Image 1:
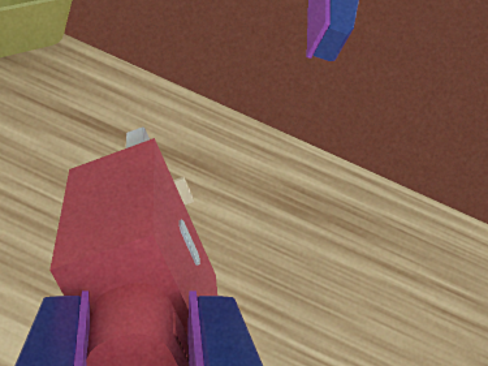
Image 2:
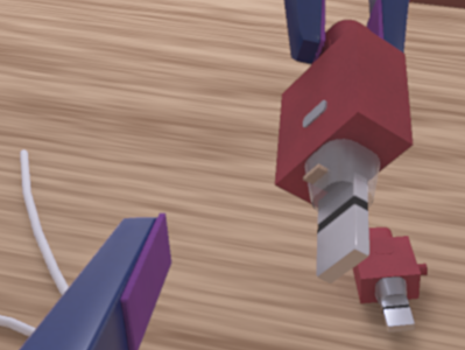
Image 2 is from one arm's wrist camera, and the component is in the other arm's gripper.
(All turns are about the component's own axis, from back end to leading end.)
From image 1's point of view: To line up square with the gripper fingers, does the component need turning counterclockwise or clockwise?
clockwise

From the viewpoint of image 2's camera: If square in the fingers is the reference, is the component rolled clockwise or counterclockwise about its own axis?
clockwise

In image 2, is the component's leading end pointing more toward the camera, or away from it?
toward

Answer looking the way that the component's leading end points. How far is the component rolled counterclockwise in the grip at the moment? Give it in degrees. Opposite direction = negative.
23
